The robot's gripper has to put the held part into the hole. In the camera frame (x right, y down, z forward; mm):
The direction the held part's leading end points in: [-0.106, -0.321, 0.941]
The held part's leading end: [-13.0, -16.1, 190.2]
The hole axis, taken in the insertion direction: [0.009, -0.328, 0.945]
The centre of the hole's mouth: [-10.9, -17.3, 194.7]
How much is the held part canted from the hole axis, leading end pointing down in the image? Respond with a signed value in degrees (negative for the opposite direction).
0
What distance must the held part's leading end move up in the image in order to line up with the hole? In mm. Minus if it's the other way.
-0.4
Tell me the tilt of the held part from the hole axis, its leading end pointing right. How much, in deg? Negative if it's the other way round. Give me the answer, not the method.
-7
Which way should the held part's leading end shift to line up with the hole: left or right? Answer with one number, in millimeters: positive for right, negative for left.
2.0
